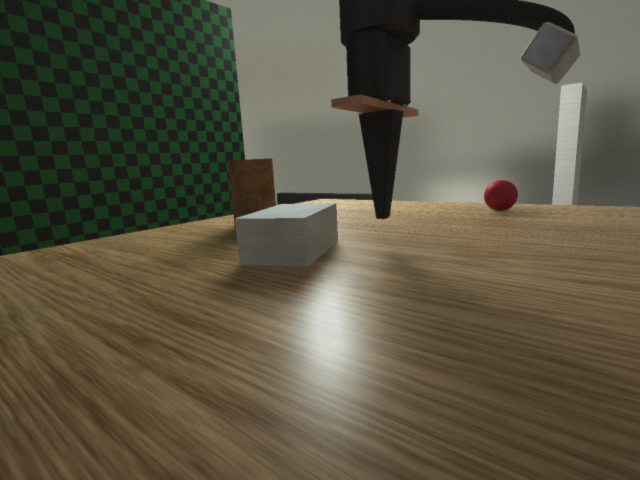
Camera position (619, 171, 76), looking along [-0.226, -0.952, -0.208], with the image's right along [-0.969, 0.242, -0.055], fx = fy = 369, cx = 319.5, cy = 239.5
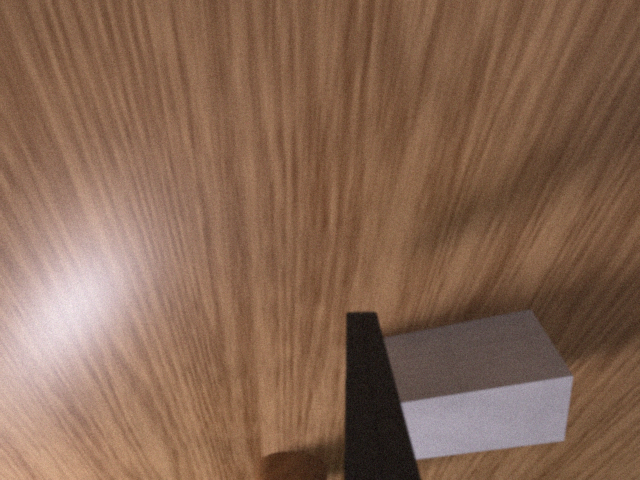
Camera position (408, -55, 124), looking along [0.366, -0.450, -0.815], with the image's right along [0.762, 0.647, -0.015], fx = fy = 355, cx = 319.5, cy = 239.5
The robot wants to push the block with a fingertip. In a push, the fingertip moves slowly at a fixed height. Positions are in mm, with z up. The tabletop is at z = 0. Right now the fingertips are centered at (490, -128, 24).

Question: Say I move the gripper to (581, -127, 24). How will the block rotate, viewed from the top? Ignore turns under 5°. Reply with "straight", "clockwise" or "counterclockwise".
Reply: clockwise
